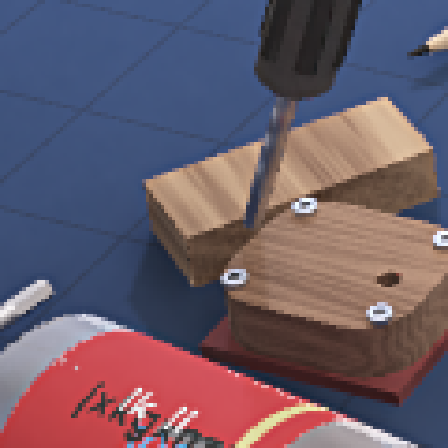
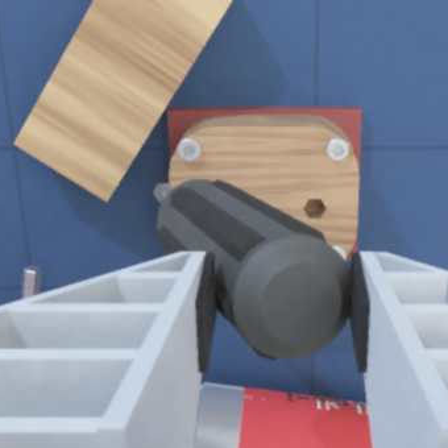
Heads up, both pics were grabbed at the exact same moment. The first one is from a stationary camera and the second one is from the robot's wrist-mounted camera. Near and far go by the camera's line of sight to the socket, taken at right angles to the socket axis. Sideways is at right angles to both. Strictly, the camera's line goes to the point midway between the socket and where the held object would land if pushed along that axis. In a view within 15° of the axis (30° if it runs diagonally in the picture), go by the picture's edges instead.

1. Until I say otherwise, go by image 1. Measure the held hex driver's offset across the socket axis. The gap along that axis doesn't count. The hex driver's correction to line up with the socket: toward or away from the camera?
Toward
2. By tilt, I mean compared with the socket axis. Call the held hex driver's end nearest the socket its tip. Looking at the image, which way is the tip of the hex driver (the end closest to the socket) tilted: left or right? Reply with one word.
left
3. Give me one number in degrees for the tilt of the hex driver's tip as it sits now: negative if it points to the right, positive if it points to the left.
+19°
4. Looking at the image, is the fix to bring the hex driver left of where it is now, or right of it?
The fix is to bring it right.
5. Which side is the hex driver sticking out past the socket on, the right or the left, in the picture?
left
